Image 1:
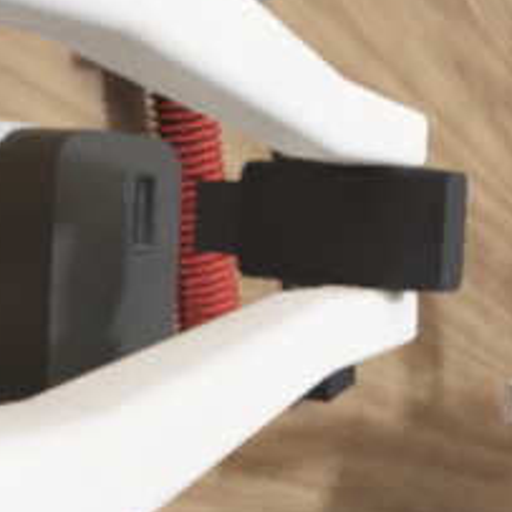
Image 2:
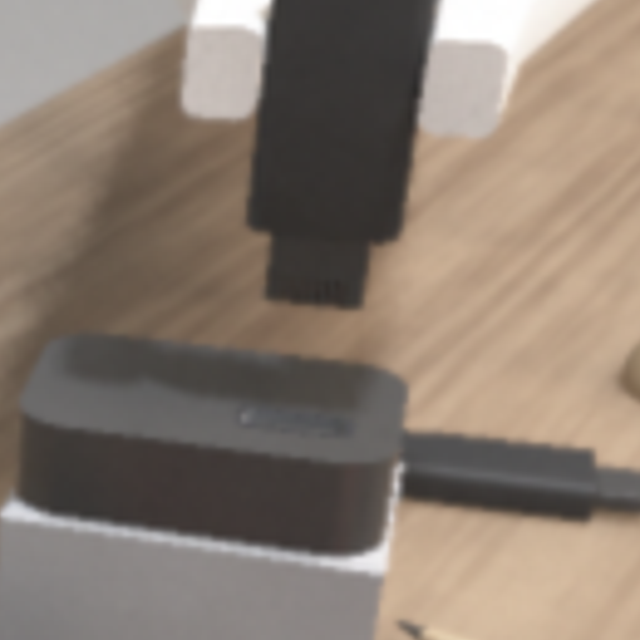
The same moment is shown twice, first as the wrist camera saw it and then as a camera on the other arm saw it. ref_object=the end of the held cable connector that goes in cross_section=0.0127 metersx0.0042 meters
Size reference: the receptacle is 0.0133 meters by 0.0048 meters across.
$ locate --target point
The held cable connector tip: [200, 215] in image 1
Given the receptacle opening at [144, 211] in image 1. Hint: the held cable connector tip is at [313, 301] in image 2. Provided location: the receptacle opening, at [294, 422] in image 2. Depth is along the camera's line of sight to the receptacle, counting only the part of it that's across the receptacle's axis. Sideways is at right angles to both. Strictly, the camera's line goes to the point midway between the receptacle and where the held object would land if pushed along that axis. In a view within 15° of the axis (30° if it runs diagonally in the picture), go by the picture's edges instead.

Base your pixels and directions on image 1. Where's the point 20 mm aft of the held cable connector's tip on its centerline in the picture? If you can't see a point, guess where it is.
[301, 222]
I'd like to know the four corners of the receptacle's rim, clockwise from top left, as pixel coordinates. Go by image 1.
[137, 174], [154, 175], [151, 248], [133, 248]
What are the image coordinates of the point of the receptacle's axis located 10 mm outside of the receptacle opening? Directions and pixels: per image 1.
[189, 214]
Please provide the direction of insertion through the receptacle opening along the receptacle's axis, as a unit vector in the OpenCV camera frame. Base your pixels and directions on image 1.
[-0.92, -0.06, 0.39]
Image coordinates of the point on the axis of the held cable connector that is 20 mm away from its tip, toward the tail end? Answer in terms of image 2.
[332, 158]
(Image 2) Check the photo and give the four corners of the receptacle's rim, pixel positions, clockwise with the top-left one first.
[246, 408], [348, 421], [345, 436], [241, 423]
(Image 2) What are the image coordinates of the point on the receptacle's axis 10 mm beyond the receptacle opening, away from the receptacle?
[303, 355]
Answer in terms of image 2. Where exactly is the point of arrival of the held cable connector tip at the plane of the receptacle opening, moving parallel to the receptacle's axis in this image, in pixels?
[299, 407]
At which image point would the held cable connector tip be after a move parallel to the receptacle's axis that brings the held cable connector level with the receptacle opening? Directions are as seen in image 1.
[126, 210]
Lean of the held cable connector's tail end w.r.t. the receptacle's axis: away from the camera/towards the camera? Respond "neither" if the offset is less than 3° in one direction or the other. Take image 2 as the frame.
neither
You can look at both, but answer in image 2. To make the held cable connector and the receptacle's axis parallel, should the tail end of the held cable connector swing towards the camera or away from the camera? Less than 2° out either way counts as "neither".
neither
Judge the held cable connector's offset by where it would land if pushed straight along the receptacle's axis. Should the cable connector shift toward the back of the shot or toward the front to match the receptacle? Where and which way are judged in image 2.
Toward the front
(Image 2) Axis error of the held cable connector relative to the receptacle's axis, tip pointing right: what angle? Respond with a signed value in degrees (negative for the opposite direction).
0
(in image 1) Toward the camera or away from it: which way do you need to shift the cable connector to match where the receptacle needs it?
Away
